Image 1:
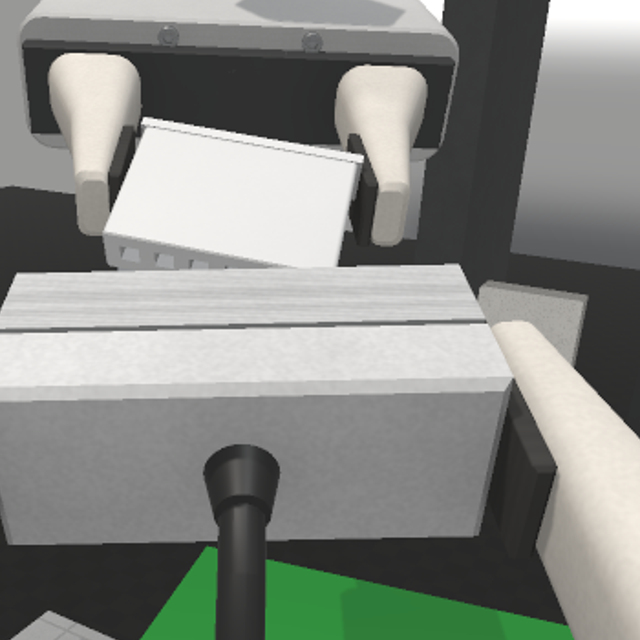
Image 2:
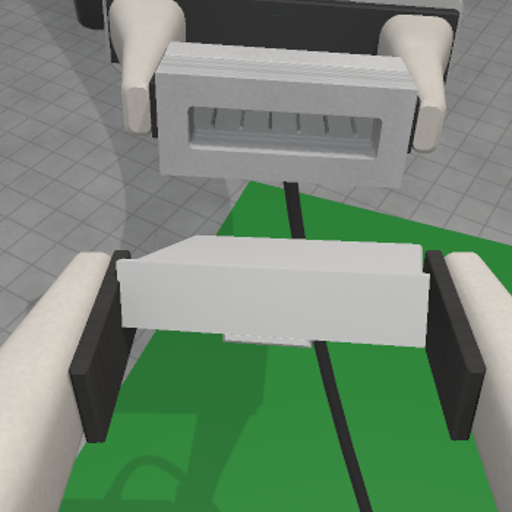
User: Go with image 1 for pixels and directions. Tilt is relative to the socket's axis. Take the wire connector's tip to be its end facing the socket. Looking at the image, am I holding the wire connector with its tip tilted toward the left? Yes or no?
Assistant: Yes
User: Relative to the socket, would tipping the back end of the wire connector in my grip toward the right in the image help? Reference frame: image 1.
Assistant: No
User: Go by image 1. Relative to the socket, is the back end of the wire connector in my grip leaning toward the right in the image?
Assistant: Yes
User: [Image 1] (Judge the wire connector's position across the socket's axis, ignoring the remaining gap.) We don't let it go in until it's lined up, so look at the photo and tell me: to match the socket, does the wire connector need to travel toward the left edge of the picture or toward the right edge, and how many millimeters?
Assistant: Toward the right edge, 3 mm
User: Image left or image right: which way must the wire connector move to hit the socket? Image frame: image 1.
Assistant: Image right
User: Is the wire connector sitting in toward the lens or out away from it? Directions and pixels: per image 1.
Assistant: out
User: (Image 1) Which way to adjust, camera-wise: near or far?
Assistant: Near.
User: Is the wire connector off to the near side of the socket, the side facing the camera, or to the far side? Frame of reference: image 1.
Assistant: far
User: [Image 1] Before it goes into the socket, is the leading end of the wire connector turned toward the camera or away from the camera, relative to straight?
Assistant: away
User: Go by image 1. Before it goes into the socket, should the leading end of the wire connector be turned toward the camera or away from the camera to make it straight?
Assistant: toward
